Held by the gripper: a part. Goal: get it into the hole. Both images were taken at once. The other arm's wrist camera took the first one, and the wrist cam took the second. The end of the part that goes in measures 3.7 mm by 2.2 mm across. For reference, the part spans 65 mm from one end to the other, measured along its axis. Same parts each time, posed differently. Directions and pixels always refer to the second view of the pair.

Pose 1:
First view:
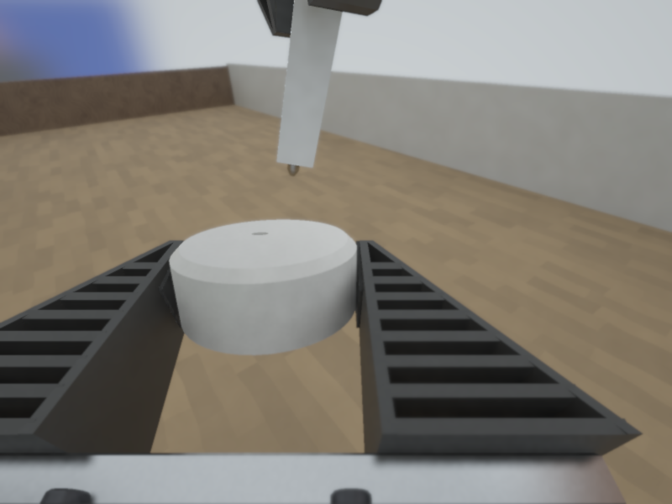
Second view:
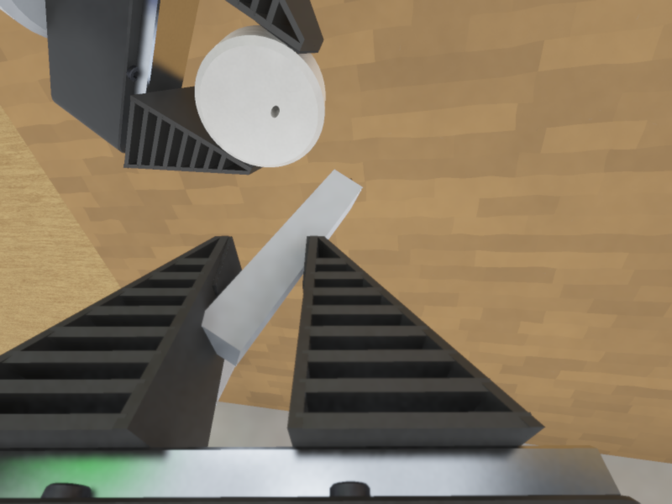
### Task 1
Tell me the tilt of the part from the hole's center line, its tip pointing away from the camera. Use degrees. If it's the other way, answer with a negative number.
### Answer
-5

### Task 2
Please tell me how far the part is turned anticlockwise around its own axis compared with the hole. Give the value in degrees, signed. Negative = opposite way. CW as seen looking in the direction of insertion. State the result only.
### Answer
6

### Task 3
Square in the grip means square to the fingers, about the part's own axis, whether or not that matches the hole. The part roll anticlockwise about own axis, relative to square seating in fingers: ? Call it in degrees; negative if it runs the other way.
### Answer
-21

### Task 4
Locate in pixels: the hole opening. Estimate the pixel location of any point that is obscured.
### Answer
(275, 111)

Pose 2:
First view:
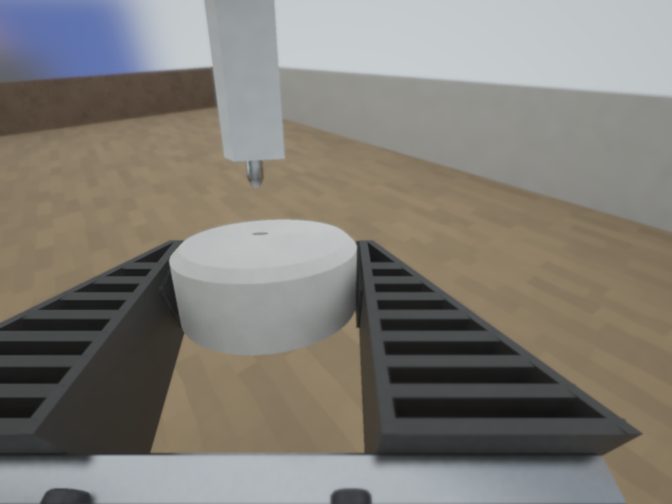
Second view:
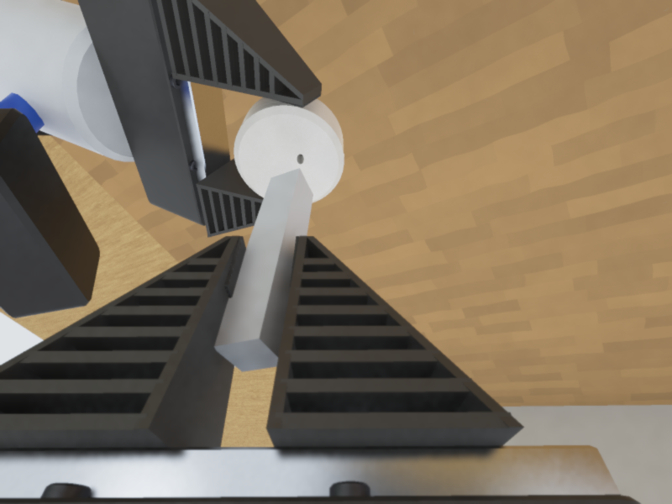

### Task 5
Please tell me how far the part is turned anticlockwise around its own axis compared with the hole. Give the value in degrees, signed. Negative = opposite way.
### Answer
26

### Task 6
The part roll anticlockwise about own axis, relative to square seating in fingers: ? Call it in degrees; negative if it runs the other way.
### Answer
21

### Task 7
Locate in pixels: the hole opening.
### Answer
(300, 159)

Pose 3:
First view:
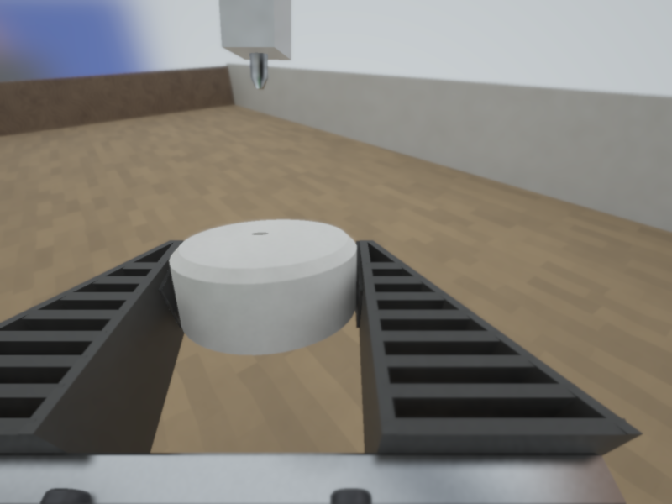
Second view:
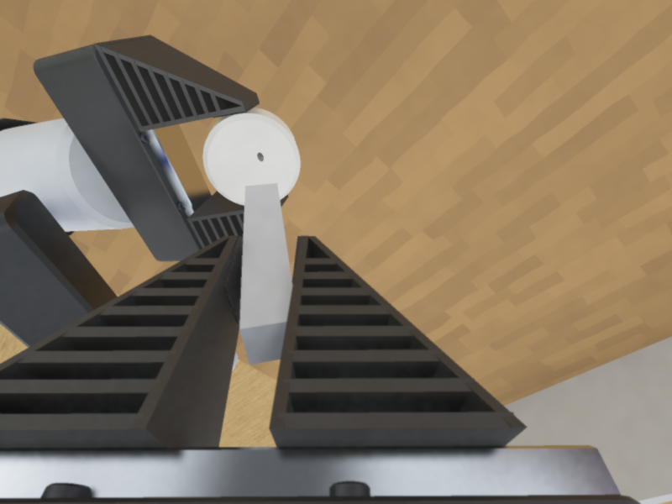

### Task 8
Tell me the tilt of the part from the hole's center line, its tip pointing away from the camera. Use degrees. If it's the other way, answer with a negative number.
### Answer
-3

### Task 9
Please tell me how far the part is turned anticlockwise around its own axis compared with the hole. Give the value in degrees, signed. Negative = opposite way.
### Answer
-12

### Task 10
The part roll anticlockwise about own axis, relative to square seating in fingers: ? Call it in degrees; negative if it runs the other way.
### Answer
0

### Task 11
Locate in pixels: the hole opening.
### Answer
(260, 157)

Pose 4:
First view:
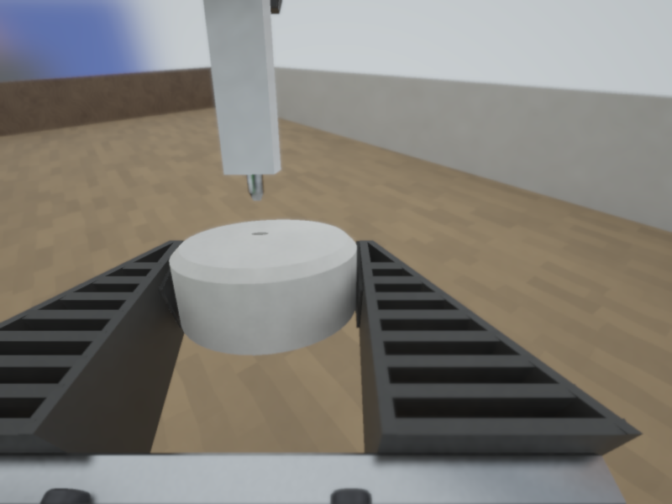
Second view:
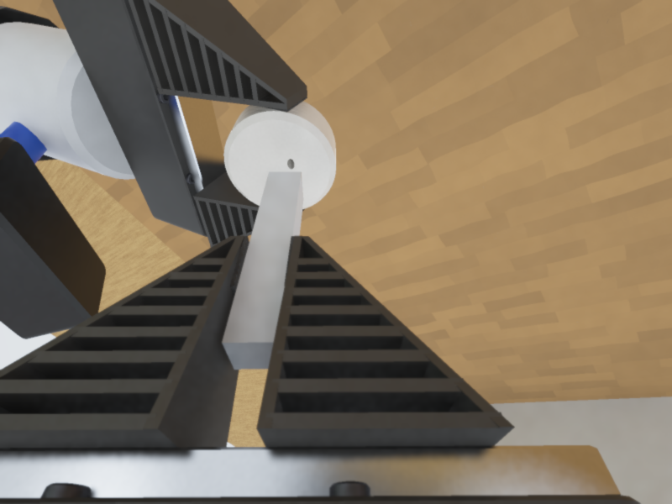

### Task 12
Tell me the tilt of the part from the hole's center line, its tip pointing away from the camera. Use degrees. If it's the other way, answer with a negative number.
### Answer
0

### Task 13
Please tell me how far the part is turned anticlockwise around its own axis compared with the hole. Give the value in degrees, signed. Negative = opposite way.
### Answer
0

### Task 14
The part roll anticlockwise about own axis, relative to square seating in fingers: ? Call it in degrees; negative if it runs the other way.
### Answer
0

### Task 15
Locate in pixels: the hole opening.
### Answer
(290, 164)
